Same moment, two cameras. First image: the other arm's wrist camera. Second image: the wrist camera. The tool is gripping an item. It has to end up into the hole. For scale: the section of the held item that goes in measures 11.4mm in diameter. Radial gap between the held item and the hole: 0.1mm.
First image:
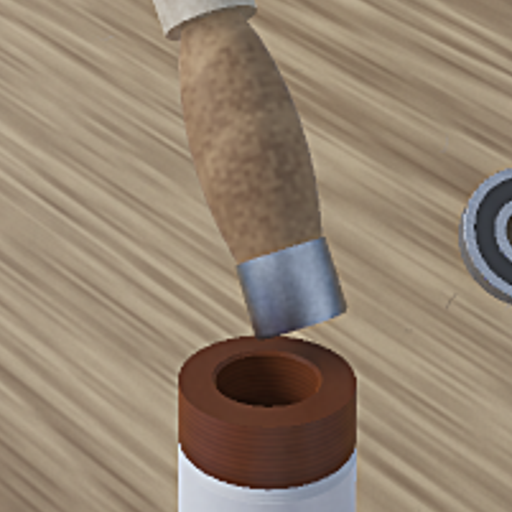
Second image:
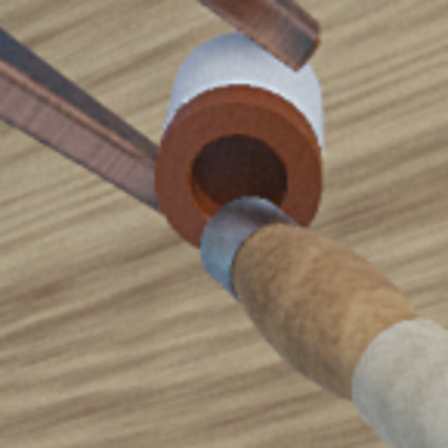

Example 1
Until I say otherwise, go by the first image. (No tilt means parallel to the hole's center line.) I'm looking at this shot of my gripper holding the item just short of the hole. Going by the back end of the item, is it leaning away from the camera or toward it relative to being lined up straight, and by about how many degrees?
Away from the camera, 22°
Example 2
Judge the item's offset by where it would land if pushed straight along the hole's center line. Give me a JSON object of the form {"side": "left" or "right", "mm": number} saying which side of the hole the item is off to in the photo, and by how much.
{"side": "right", "mm": 4}
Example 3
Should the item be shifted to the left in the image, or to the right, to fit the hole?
It should be shifted to the left.
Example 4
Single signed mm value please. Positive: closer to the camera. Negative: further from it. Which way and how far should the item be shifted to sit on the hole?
4
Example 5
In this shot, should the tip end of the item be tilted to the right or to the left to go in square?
It should be tilted to the left.
